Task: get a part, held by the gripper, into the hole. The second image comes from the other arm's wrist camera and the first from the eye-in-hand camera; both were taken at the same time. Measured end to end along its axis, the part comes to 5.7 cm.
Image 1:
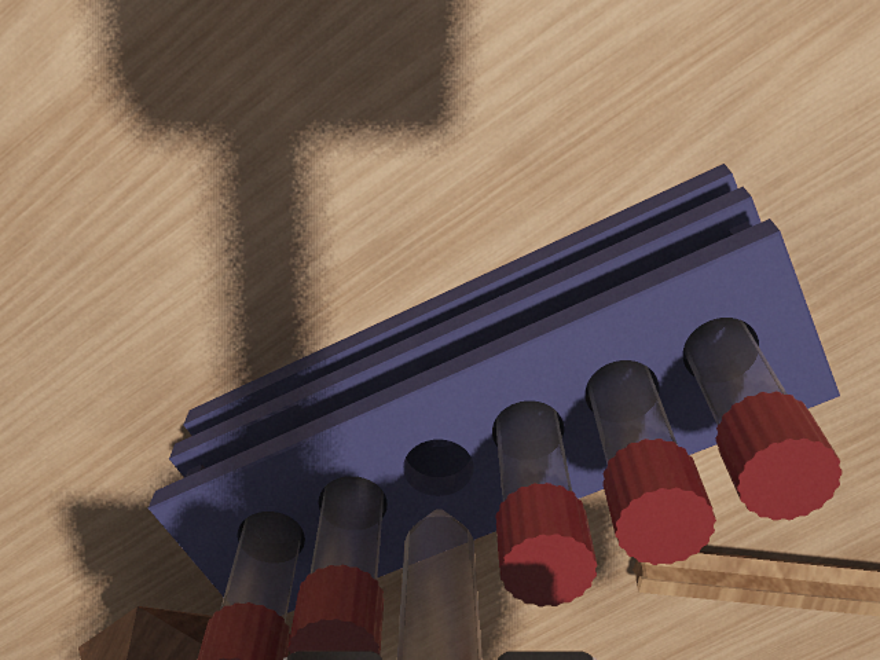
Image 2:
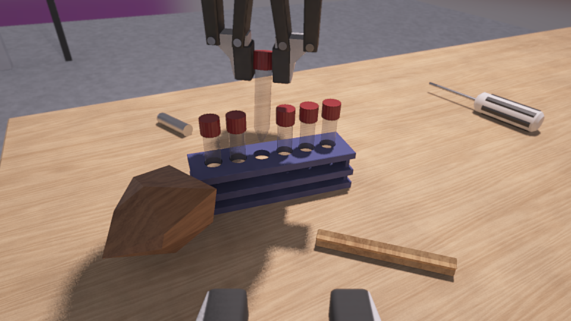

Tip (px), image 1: (439, 516)
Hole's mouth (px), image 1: (438, 468)
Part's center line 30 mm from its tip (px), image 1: (439, 635)
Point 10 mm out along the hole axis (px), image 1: (438, 507)
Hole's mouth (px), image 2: (261, 154)
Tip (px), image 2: (261, 141)
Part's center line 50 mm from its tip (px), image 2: (263, 62)
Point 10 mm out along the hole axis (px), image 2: (261, 141)
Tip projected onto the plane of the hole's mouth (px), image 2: (261, 155)
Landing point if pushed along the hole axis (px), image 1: (439, 473)
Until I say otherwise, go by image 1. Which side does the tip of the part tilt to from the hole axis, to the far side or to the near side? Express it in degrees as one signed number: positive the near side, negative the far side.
-11
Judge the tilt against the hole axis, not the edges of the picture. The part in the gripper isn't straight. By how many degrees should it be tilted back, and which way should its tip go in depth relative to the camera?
11°, tip toward the camera
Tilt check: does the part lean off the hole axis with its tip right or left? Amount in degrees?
0°
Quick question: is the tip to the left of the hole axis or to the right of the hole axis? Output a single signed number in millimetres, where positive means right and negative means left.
0
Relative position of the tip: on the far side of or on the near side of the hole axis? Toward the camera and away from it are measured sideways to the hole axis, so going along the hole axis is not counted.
Far side
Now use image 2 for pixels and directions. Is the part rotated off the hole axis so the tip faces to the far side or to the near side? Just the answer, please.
Near side
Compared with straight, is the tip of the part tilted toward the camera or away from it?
The tip is tilted 11° toward the camera.
